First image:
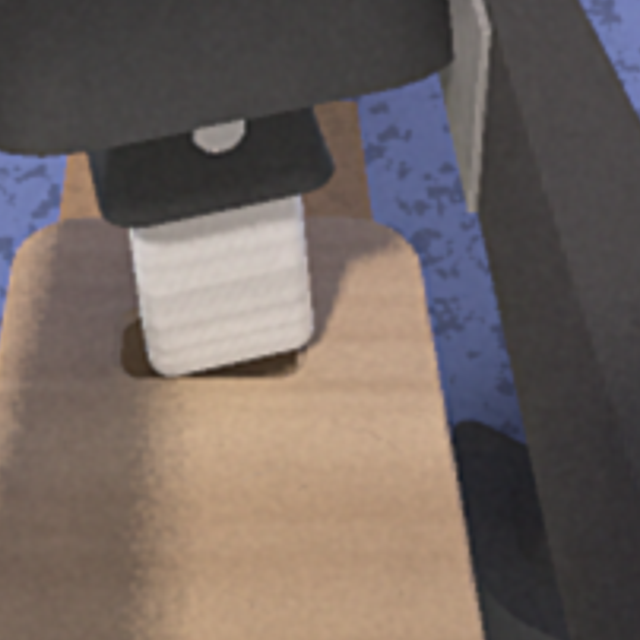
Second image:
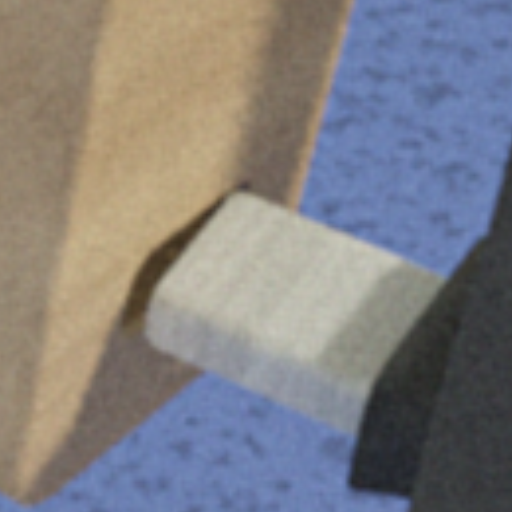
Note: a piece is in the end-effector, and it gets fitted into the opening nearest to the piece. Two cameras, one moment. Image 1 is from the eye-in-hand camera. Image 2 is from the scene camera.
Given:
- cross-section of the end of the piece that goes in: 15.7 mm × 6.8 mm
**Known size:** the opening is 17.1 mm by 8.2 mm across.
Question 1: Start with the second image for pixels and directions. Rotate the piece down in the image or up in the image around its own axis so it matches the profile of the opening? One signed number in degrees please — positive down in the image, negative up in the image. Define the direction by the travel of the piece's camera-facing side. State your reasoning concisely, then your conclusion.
Across its leading end, its midline runs from (147, 321) to (236, 212)
Matched to the opening, that would run from (149, 307) to (233, 225)
So it's rolled about 12° down in the image
Final answer: -12

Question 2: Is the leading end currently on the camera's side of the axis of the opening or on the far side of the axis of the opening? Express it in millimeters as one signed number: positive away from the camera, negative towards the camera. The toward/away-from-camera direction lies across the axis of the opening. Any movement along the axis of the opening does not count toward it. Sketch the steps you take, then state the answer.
The second image: leading end at (192, 266), opening at (186, 260)
The first image: leading end at (229, 337), opening at (209, 341)
Let g be the gap along the axis, d the offset away from the second image's camera, and s the offset downward in the second image
s ≈ 0.2 mm
In the second image it looks 0.7 mm out along the axis: 0.93 g + 0.36 d = 0.7
In the first image it looks 1.9 mm across the axis (right is positive): -0.77 d + 0.64 s = 1.9
Solving: g = 1.6 mm, d = -2.3 mm
Final answer: -2.3

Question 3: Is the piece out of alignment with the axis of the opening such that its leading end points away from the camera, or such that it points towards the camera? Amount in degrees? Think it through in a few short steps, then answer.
Leading end at (192, 266)
20 mm back along its center line: (404, 358)
If it were straight, that would be at (393, 370)
The difference has a component of 4.7 px away from the camera
At about 3.37 px/mm, that's 4.7 / 3.37 = 1.4 mm
Its back end leans asin(1.4 / 20) = 4° that way, so its leading end points towards the camera
Final answer: 4 degrees towards
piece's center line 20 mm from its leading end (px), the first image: (209, 165)
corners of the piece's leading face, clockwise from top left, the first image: (146, 331), (296, 298), (313, 343), (158, 379)
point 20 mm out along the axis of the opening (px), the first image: (209, 170)
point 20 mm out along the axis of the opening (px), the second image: (384, 363)
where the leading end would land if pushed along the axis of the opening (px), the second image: (176, 257)
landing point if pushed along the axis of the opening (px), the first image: (229, 351)
